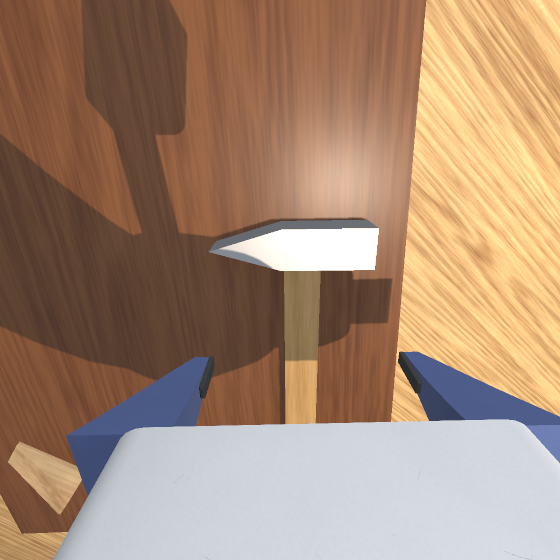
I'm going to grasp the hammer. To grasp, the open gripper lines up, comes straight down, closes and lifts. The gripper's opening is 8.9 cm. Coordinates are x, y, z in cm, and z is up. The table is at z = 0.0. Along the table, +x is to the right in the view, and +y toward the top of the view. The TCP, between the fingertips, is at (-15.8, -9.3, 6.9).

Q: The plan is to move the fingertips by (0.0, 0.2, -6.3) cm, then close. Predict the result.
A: It's held firmly, and lifts cleanly.
